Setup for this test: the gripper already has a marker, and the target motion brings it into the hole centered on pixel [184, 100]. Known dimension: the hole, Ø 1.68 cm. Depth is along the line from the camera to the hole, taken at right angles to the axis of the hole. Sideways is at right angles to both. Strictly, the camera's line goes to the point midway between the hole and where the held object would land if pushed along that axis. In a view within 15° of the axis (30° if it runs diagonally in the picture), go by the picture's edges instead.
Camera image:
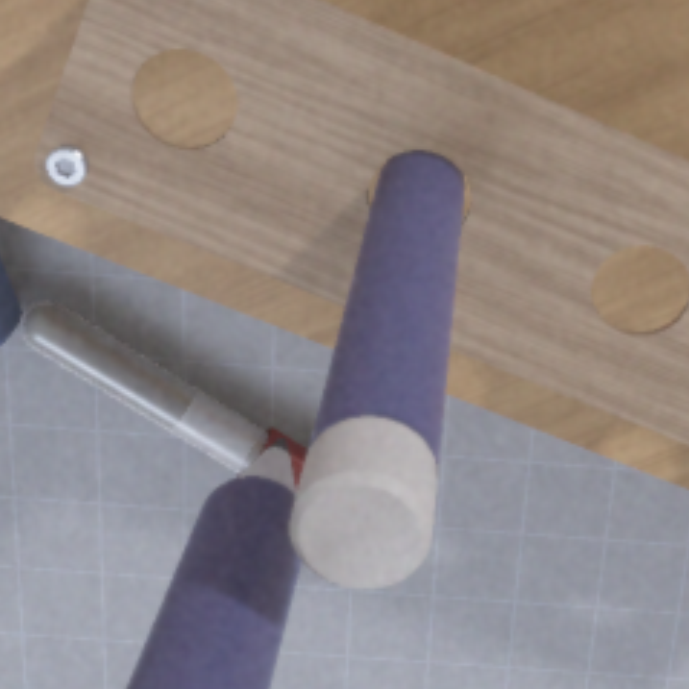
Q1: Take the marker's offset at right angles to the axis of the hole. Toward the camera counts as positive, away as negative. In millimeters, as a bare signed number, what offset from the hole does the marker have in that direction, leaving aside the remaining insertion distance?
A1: -32
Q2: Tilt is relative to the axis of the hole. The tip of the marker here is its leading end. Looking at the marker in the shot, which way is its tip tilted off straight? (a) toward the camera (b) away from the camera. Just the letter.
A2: b
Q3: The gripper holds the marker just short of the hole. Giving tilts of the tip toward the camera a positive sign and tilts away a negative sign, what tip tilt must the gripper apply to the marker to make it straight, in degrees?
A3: +7°
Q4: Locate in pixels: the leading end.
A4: (281, 442)
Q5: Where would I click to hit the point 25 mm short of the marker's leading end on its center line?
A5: (254, 525)
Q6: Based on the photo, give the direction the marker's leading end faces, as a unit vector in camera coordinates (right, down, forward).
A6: [-0.02, -0.25, 0.97]
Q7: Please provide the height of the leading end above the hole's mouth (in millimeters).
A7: 30
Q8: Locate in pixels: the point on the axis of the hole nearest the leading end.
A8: (135, 167)
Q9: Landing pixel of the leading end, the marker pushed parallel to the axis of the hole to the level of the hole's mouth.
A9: (310, 346)
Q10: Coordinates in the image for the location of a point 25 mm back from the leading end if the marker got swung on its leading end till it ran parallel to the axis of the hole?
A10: (251, 545)
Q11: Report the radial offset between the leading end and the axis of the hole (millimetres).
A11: 47
